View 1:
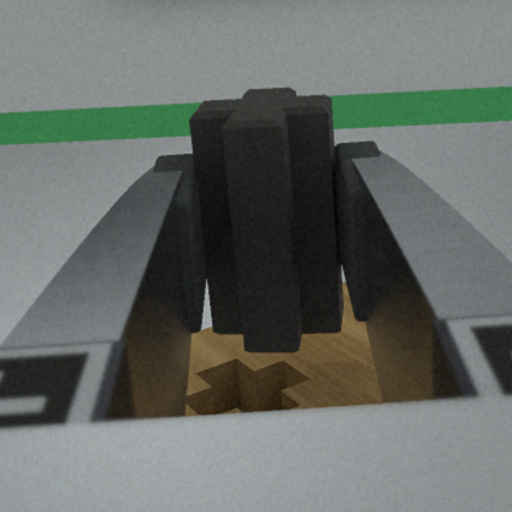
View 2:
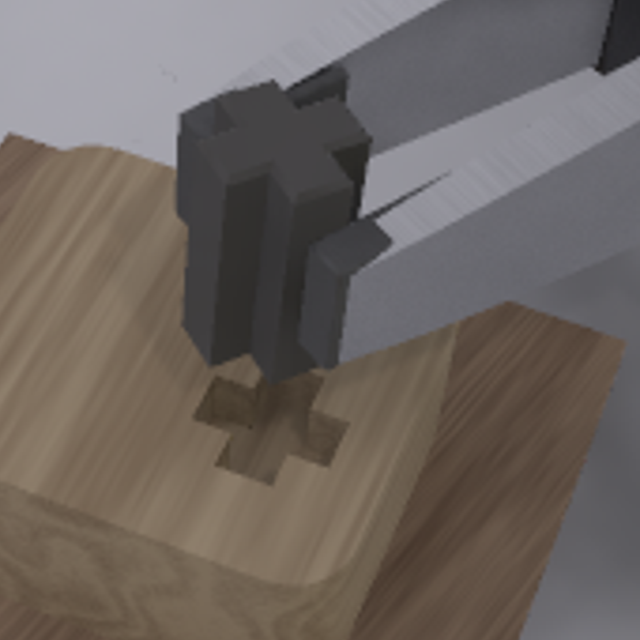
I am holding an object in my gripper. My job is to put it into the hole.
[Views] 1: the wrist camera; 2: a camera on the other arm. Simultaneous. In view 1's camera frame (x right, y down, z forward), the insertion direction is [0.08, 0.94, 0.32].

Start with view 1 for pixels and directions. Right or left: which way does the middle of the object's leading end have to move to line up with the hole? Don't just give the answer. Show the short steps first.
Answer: Tip at (279, 324), hole at (245, 388)
Gap along the axis ≈ 13.8 mm
Pushed straight in, it lands at (285, 393)
Its miss has a component of 38.7 px right
Scale that way ≈ 5.49 px/mm
Offset = 38.7 / 5.49 = 7.0 mm
=> left
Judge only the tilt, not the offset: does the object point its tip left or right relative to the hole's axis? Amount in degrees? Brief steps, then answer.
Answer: Tip at (279, 324)
30 mm back along its center line: (266, 162)
If it were straight, that would be at (267, 160)
The difference has a component of 1.4 px left
At about 6.05 px/mm, that's 1.4 / 6.05 = 0.2 mm
Its rear end leans asin(0.2 / 30) = 0° that way
=> 0°
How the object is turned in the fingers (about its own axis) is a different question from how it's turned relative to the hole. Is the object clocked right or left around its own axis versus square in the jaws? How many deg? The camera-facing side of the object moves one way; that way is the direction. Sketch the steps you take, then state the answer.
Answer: Across its tip, its midline runs from (223, 324) to (337, 323)
Square in the fingers, that would run from (222, 328) to (337, 319)
So it's rolled about 9° left
=> 9° left
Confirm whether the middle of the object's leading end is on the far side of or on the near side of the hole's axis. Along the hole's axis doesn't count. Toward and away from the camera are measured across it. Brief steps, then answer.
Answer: View 1: tip at (279, 324), hole at (245, 388)
View 2: tip at (261, 326), hole at (270, 420)
Let g be the gap along the axis, d the offset away from view 1's camera, and s the offset to the right in view 1
s ≈ 7.1 mm
In view 1 it looks 10.5 mm out along the axis: 0.87 g + 0.5 d - 0.01 s = 10.5
In view 2 it looks 13.9 mm out along the axis: 0.59 g - 0.55 d + 0.59 s = 13.9
Solving: g = 13.8 mm, d = -2.9 mm
=> near side
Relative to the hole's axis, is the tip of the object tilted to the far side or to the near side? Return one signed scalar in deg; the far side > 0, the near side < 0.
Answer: 1
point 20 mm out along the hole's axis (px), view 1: (236, 289)
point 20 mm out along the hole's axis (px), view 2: (278, 338)
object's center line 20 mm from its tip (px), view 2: (272, 236)
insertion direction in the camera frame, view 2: [-0.09, 0.62, 0.78]
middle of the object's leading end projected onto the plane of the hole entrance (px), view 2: (256, 382)
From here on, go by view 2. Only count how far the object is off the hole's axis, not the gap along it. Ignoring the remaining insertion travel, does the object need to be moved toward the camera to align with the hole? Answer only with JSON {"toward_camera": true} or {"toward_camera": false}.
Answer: {"toward_camera": true}
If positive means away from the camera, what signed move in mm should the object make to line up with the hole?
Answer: -7.1 mm
